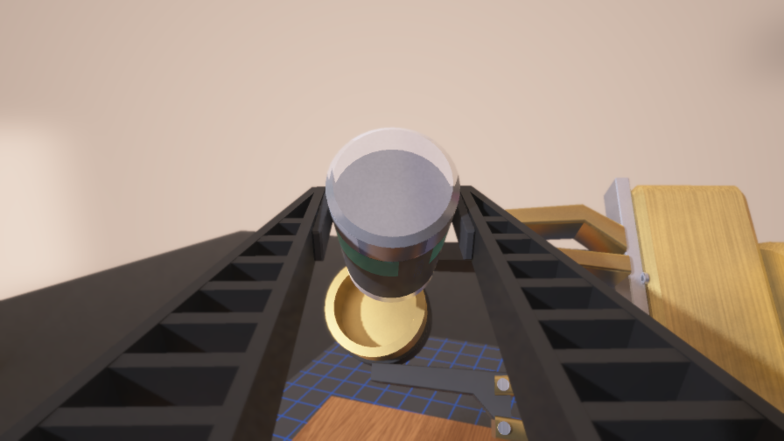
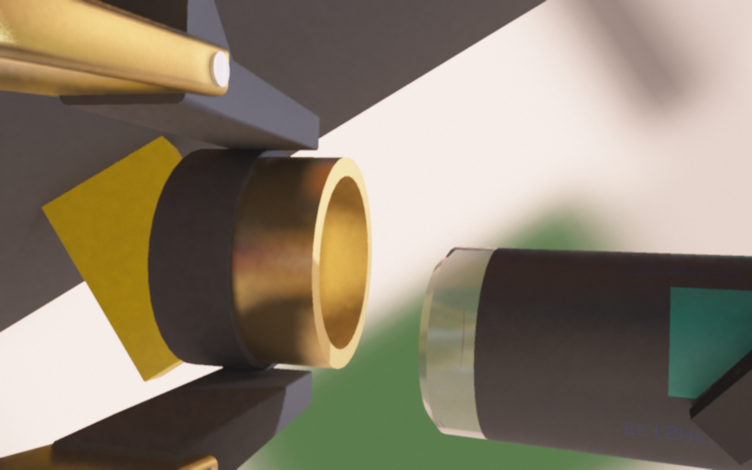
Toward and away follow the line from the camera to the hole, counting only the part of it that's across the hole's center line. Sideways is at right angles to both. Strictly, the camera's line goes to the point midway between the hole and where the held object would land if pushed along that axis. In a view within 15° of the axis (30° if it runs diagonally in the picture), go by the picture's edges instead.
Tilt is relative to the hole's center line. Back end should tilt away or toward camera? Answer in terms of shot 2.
away

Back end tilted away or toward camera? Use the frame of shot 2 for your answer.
toward

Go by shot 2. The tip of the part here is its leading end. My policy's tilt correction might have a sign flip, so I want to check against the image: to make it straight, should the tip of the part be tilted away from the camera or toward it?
The tip should be tilted toward the camera.

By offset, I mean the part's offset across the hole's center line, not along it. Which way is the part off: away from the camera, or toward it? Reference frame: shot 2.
toward

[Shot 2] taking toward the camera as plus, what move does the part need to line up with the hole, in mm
-7.5 mm

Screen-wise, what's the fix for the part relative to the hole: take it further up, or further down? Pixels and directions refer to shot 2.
Take it further up on the screen.
